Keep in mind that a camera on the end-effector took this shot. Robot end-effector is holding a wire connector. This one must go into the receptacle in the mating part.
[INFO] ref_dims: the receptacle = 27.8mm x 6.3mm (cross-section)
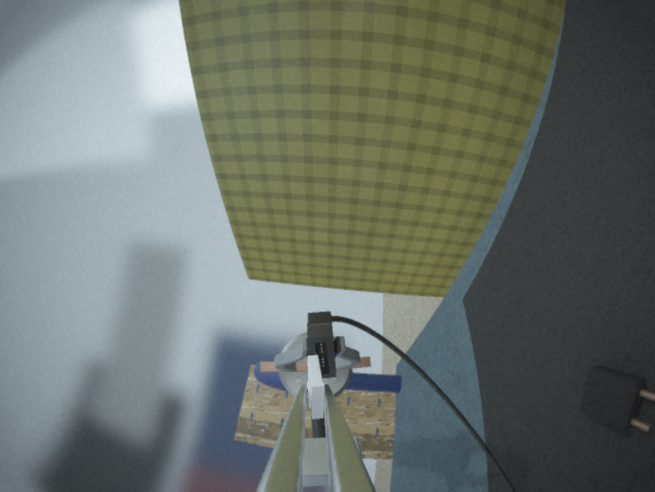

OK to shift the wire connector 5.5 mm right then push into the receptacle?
No. Tilt the wire connector's tail end 6.5° left, pivoting on its leading end. Roll it 5.8° counterclockwise, as seen from its tail end. Then make that move, and push it straight in.
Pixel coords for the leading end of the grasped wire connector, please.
[312, 372]
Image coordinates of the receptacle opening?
[322, 359]
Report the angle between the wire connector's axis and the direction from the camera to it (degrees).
48.2°
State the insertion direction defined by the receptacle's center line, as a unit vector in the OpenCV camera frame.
[-0.02, -0.43, 0.90]
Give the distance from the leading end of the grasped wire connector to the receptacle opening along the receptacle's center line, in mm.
9.5 mm
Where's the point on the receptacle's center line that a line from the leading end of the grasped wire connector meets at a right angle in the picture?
[322, 371]
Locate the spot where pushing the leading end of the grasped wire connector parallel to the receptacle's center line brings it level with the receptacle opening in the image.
[312, 359]
